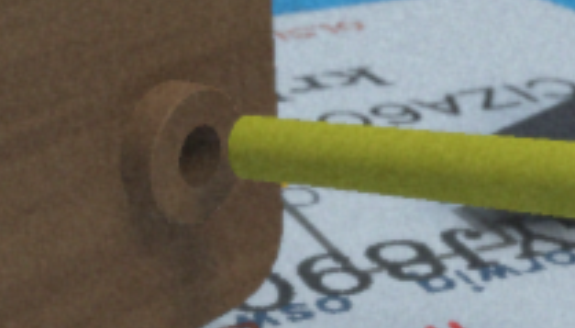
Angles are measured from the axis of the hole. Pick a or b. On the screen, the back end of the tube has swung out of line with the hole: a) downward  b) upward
b
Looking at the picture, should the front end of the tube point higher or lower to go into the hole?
higher
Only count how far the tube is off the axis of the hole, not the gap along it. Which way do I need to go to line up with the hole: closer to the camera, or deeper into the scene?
Closer to the camera.
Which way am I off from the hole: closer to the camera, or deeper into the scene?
Deeper into the scene.
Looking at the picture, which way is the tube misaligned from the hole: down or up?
Up
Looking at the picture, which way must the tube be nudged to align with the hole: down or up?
Down
